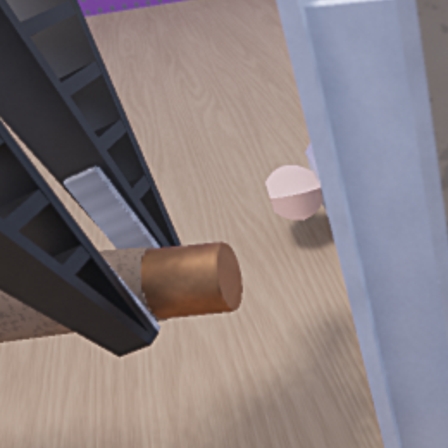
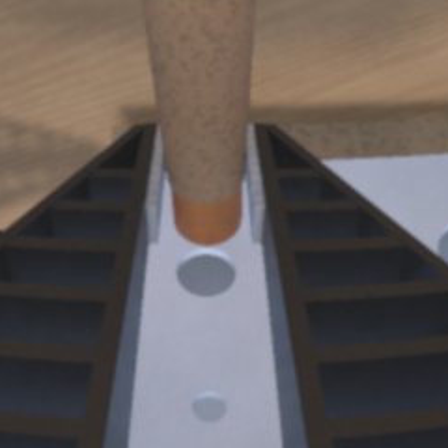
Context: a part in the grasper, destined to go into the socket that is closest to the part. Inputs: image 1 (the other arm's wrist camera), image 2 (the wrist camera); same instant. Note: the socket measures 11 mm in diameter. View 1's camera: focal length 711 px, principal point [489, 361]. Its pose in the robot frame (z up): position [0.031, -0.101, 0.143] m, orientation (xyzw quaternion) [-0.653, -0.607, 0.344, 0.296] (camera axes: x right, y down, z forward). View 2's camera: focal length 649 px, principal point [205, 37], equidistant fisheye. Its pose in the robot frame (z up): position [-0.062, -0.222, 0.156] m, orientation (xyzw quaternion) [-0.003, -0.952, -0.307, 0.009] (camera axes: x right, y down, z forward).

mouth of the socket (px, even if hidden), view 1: [383, 292]
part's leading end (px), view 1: [230, 276]
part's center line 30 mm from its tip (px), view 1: [31, 297]
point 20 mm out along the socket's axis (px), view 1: [254, 304]
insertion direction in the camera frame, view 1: [1.00, -0.09, -0.03]
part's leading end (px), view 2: [207, 220]
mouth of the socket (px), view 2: [206, 271]
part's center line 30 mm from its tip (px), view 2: [201, 68]
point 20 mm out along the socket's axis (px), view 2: [206, 204]
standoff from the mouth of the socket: 22.2 mm
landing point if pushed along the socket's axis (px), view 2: [207, 294]
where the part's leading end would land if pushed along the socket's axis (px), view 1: [377, 262]
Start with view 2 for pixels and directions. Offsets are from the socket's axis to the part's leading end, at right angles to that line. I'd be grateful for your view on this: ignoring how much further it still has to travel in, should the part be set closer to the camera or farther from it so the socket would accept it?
farther
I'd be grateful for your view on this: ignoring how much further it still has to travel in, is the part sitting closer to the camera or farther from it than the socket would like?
closer
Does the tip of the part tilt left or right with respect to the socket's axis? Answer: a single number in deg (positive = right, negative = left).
1.6
